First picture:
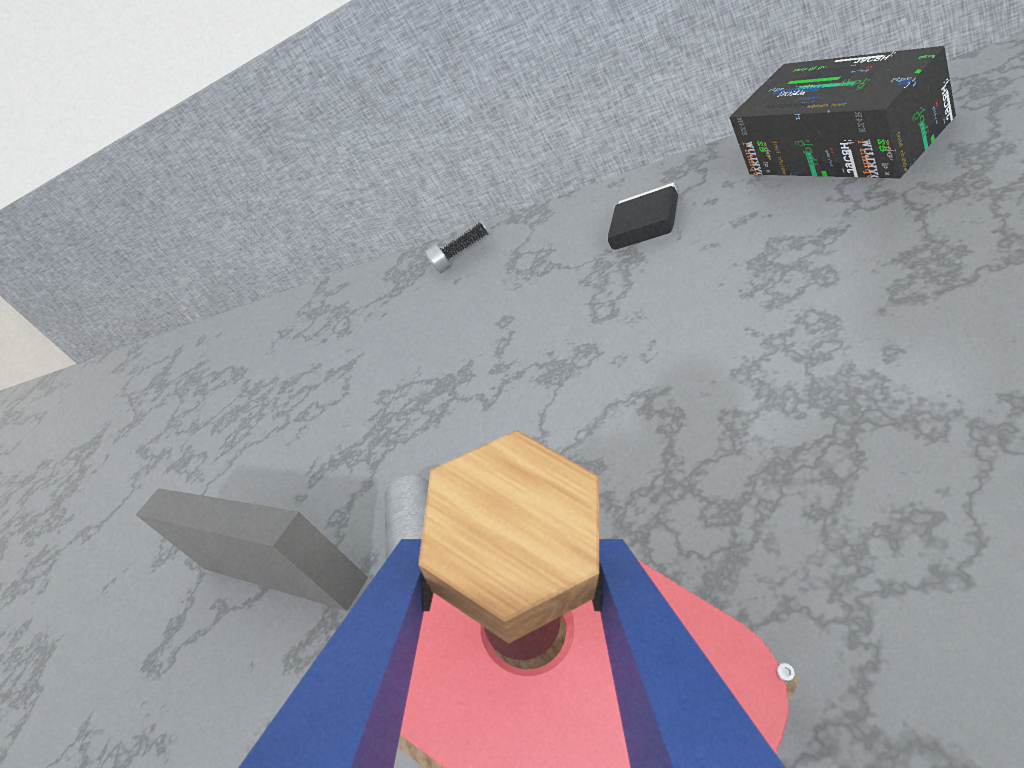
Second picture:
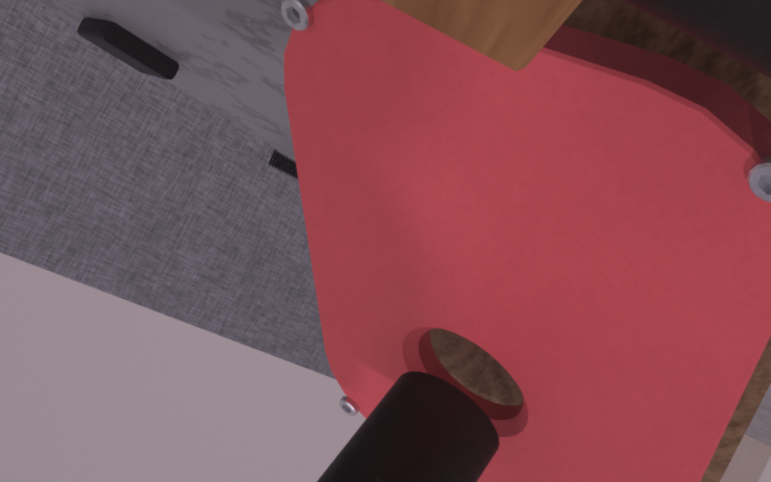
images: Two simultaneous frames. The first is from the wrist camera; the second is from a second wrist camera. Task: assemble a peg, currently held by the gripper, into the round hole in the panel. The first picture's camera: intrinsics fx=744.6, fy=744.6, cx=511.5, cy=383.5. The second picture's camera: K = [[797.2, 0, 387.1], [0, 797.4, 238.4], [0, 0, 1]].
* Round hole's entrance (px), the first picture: (527, 626)
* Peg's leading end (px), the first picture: (521, 619)
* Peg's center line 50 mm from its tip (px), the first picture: (515, 557)
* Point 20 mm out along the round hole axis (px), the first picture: (528, 606)
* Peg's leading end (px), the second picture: (446, 414)
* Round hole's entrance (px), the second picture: (462, 383)
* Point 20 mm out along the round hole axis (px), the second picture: (392, 473)
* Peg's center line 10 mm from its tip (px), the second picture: (412, 461)
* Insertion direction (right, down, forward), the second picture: [0.59, -0.59, 0.56]
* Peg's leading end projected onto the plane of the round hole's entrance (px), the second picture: (465, 390)
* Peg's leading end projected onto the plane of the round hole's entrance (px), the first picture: (521, 625)
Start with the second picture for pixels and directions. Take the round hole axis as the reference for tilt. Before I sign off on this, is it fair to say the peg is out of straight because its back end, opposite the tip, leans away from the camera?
Yes
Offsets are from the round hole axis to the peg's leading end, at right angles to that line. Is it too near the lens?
No
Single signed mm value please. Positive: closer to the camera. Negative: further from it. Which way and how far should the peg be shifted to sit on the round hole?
1
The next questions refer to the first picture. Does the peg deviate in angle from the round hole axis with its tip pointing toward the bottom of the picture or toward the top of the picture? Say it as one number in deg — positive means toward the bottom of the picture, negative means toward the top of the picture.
0
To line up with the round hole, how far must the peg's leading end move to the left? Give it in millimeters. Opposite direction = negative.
-2
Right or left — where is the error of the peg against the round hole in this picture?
Left
